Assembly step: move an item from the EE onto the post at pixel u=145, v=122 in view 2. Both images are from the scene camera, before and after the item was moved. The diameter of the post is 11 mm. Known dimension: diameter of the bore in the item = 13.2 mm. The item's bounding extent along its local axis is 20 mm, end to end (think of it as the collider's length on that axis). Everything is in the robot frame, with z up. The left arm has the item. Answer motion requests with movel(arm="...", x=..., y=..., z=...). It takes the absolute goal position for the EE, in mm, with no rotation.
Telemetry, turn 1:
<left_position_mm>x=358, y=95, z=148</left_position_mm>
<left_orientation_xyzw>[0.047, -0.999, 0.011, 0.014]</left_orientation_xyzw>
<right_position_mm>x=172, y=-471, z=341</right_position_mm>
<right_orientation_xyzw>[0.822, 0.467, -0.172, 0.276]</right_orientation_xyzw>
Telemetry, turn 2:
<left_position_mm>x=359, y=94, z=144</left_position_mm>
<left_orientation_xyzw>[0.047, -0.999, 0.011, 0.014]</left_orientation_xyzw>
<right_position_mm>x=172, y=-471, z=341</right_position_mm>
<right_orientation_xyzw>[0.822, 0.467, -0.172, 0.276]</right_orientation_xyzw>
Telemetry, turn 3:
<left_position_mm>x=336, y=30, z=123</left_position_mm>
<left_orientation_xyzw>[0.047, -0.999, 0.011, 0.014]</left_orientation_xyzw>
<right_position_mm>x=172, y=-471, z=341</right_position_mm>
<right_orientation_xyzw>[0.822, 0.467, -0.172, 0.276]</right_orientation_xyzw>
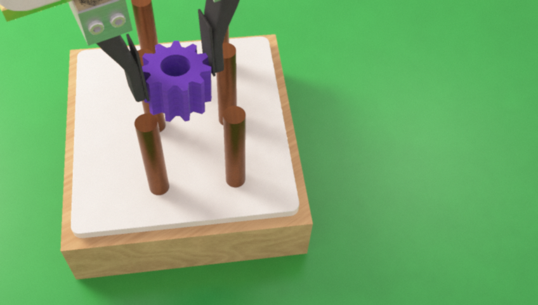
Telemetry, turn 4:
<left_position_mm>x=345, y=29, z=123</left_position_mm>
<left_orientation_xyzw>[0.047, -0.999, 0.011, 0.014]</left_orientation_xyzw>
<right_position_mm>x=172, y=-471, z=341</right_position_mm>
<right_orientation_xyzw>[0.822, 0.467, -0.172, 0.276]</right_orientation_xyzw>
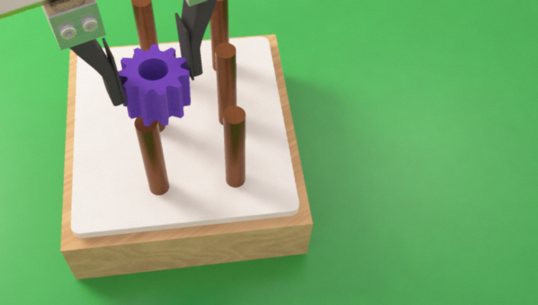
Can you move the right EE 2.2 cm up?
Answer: movel(arm="right", x=172, y=-471, z=363)
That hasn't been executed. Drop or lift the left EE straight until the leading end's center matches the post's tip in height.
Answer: movel(arm="left", x=345, y=29, z=111)
